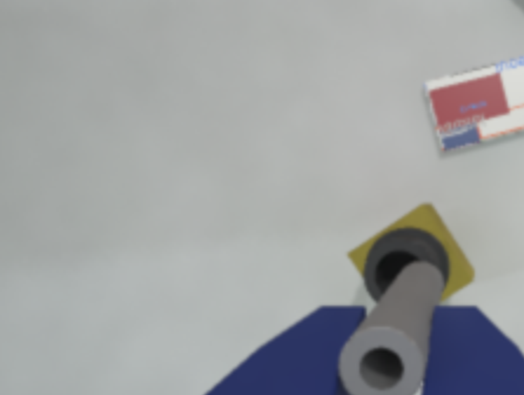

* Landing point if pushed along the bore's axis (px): [421, 284]
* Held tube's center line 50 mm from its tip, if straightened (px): [391, 320]
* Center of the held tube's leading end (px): [421, 284]
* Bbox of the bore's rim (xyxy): [374, 250, 425, 301]
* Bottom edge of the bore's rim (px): [400, 301]
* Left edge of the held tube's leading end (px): [398, 284]
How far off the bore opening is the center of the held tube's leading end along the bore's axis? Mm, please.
Unclear when looking along the axis: roughly 0 to 15 mm. A look from the side would settle it.
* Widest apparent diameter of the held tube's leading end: 46 px
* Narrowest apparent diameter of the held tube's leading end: 45 px
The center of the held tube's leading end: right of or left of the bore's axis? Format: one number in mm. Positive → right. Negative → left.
+4.9
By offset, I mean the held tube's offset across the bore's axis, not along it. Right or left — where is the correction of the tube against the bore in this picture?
Left
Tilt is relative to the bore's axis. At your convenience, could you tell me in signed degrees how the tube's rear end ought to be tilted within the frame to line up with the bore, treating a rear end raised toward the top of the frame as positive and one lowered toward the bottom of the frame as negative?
+2°
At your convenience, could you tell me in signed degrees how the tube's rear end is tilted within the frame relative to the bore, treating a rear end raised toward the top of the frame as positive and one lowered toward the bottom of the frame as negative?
-2°
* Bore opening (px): [400, 275]
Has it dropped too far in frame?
Yes
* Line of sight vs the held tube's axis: 9°
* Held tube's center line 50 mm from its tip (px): [399, 329]
